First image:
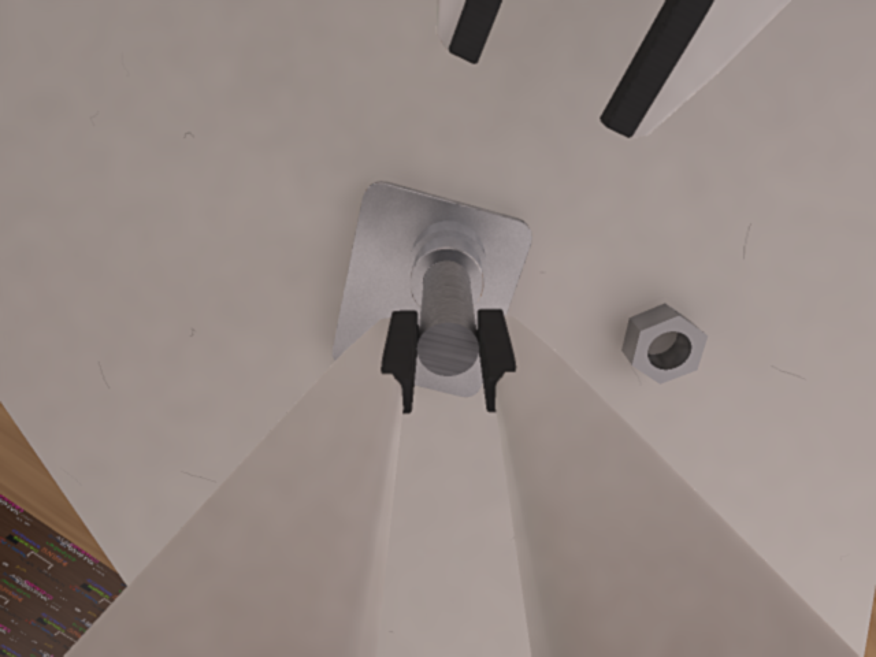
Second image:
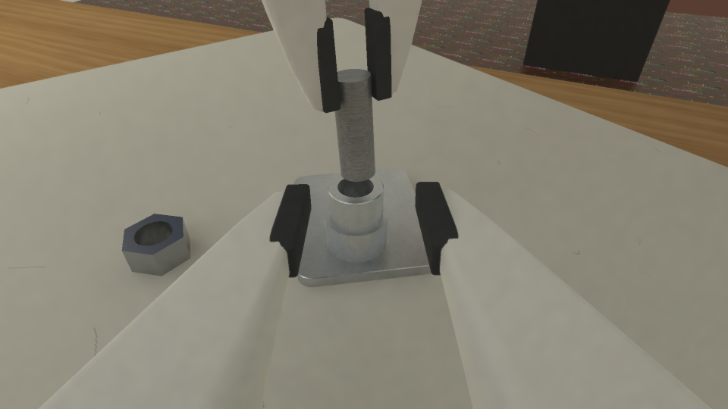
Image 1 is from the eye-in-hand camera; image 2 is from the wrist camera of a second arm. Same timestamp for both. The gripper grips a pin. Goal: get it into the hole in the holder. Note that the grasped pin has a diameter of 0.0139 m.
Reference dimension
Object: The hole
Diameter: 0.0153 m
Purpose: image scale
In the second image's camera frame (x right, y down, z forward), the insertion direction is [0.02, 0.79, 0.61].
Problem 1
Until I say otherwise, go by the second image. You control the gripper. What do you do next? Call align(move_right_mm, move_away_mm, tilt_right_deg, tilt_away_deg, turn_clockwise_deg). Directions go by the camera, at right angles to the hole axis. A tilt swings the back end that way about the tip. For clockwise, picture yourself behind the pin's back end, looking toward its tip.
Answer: align(-1.1, 3.3, 3, -3, 0)
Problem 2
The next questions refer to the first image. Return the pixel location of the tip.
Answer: [446, 283]
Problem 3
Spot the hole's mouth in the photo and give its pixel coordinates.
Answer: [446, 284]
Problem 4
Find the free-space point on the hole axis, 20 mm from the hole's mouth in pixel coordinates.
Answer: [445, 307]
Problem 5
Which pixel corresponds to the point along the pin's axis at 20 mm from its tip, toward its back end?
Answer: [447, 312]
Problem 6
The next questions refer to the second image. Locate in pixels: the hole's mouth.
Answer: [355, 186]
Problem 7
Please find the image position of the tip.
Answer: [358, 172]
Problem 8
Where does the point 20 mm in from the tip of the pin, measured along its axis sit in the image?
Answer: [354, 126]
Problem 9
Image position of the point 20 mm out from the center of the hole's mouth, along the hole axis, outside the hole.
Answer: [354, 145]
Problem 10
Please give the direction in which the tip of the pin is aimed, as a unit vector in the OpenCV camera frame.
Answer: [0.06, 0.82, 0.57]
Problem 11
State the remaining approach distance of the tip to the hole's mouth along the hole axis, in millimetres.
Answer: 9.5 mm
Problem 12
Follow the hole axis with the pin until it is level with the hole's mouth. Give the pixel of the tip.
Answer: [358, 191]
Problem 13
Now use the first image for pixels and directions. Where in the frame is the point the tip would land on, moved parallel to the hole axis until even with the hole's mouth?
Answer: [447, 273]
